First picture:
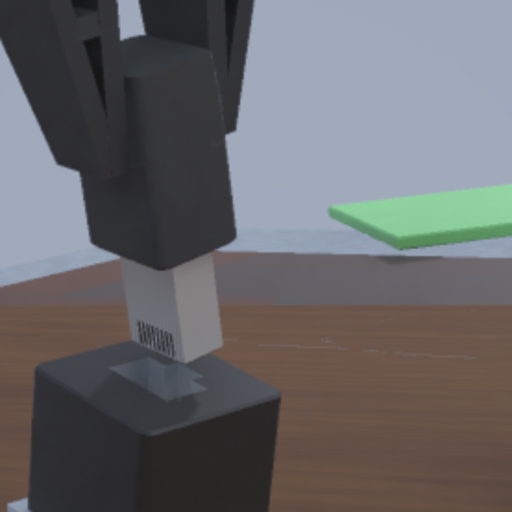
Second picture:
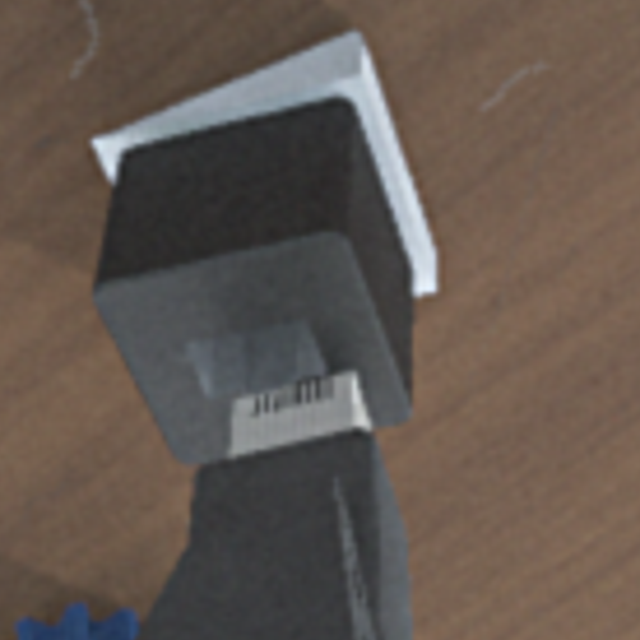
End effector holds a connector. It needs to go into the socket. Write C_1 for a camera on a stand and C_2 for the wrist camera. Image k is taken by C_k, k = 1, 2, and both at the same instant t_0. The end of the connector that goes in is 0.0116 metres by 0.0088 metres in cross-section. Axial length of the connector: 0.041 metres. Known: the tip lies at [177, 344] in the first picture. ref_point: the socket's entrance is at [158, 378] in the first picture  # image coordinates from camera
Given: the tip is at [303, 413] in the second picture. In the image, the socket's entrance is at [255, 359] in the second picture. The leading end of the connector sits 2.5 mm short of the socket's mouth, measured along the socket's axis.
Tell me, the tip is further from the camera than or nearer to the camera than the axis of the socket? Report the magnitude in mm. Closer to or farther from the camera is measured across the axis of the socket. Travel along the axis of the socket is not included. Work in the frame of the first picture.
further, 5.9 mm
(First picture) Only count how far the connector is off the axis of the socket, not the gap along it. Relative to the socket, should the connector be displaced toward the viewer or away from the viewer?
Toward the viewer
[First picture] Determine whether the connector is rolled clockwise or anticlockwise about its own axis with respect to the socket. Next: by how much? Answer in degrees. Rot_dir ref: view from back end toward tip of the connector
clockwise, 1°
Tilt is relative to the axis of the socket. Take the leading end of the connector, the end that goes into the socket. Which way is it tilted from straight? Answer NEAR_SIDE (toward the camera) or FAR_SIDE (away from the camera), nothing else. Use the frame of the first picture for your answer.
FAR_SIDE
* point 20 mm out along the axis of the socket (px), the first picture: [169, 237]
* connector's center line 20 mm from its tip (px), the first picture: [158, 207]
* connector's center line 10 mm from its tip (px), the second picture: [302, 472]
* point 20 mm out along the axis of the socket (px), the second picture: [240, 512]
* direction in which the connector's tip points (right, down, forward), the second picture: [0.00, -0.61, 0.79]
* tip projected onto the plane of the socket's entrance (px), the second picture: [304, 395]
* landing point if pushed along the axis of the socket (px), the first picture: [175, 361]
